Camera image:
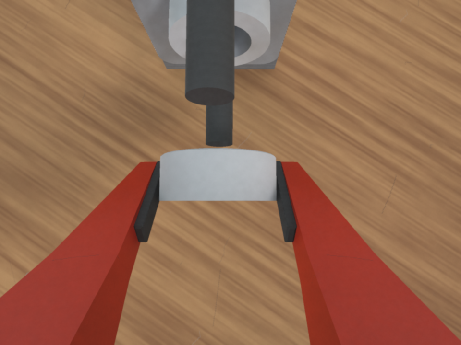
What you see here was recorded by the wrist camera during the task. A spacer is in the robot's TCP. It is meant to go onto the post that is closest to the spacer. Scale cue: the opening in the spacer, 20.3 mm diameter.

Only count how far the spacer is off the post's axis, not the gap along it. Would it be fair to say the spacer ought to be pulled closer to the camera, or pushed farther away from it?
pushed
